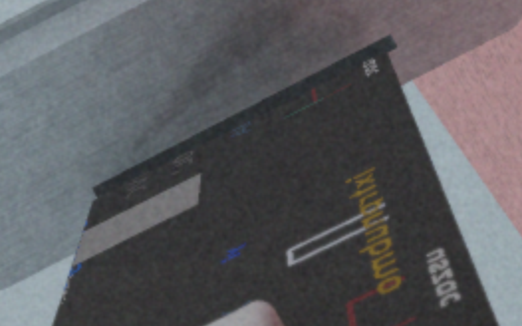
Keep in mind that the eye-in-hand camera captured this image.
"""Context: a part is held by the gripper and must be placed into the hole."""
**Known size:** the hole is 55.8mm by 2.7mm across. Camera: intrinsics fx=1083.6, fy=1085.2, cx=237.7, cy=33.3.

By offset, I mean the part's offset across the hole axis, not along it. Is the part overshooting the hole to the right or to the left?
left
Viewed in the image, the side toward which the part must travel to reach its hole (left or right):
Right
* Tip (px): [237, 129]
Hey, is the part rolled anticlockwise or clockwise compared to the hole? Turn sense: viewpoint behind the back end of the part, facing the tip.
Anticlockwise
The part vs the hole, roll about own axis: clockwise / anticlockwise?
Anticlockwise
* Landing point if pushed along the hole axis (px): [236, 122]
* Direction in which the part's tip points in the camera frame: [0.01, -0.28, 0.96]
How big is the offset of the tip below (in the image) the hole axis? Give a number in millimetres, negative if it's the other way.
0.8
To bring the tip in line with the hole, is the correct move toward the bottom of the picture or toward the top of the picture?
Up
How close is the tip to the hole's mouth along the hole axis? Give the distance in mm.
Hard to tell when looking along the axis: roughly 0 to 19 mm. A look from the side would settle it.
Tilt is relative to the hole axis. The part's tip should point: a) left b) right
a
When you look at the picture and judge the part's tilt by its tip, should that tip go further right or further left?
The tip should go further left.
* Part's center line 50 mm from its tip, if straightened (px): [259, 237]
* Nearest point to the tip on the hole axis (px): [245, 124]
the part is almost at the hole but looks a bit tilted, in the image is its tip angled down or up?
its tip is angled up.
